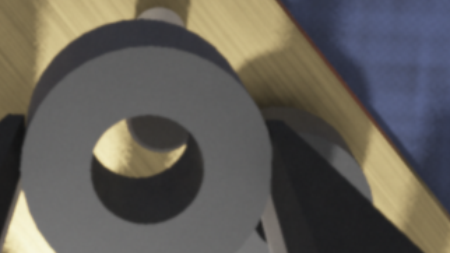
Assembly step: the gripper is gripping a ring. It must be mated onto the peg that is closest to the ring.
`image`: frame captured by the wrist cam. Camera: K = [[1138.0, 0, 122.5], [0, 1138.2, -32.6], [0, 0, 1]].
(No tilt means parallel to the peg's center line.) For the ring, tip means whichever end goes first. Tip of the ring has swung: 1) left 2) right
1
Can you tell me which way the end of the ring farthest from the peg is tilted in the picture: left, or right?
Right
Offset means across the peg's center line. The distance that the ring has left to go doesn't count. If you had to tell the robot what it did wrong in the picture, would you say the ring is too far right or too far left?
I'd say it's too far left.
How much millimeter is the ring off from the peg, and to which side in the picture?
4 mm to the left
